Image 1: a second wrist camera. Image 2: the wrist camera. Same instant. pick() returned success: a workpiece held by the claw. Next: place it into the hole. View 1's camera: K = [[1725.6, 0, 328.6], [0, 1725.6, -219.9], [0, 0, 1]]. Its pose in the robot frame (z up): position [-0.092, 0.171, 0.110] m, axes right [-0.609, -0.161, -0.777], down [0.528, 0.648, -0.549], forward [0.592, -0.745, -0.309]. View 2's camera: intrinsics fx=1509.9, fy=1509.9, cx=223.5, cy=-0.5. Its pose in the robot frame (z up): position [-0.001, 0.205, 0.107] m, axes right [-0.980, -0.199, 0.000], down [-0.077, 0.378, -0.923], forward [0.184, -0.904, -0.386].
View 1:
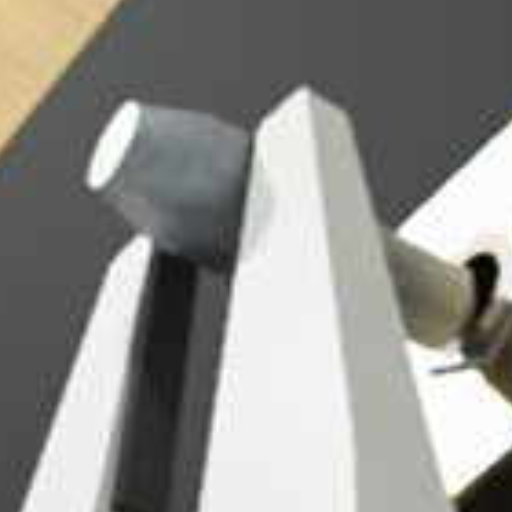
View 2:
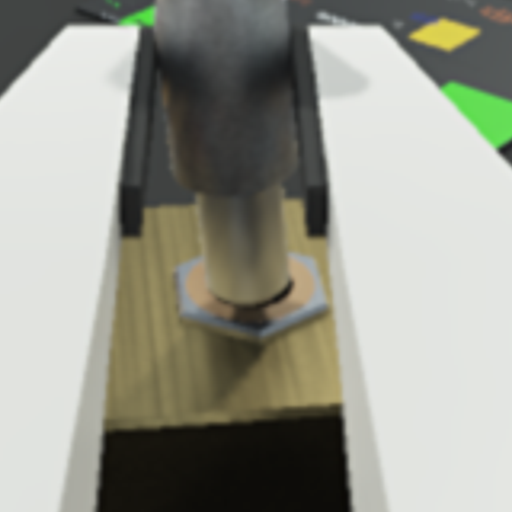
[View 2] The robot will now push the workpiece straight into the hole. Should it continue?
Not yet. Tilt the workpiece's back end 6 deg right, pivoting on its leading end. Move the workpiece 3.4 mm away from the camera. Then push it straight in.
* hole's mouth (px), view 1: (470, 292)
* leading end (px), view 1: (456, 313)
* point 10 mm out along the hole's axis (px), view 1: (389, 243)
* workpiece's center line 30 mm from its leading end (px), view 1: (179, 177)
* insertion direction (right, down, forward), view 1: [0.78, 0.55, 0.31]
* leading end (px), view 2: (249, 288)
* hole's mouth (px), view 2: (250, 283)
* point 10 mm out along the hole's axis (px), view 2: (251, 197)
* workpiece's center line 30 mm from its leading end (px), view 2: (219, 8)
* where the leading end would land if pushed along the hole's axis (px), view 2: (249, 303)
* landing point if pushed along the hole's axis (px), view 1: (470, 322)
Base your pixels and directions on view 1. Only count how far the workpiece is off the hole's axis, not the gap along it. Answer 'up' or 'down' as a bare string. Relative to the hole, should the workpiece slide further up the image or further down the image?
up
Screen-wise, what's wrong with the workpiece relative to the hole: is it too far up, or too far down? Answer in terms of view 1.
It's too far down on the screen.
